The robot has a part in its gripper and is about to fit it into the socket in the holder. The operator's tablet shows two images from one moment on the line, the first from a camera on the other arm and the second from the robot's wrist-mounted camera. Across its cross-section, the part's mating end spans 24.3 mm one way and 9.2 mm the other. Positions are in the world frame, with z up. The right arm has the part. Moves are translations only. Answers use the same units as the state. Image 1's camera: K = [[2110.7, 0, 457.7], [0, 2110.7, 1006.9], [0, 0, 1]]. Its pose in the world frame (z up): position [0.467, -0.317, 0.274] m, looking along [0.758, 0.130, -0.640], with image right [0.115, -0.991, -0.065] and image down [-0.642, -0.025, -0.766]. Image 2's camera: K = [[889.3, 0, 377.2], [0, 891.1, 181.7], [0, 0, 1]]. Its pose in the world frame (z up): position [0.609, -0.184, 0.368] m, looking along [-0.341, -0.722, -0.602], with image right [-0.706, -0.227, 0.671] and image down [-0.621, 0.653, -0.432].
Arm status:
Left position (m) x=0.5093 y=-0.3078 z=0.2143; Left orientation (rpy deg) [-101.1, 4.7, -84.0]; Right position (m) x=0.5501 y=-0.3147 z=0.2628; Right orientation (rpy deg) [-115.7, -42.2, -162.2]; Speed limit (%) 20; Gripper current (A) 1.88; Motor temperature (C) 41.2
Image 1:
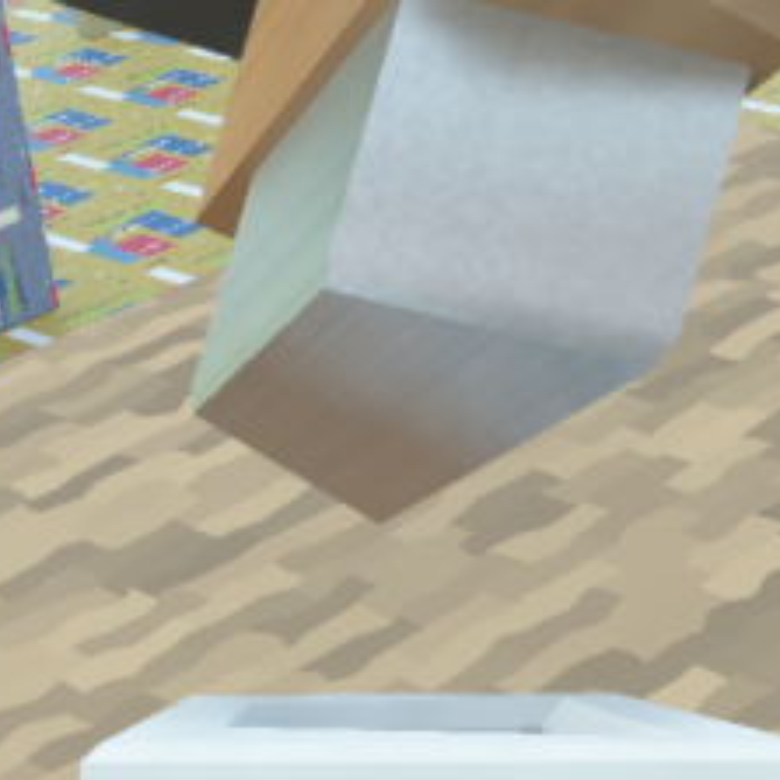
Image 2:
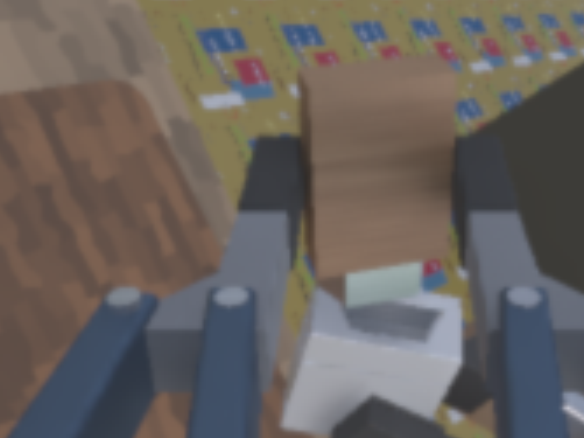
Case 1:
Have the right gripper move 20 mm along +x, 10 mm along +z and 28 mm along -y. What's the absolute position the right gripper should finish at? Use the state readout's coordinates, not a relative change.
x=0.5701 y=-0.3427 z=0.2728
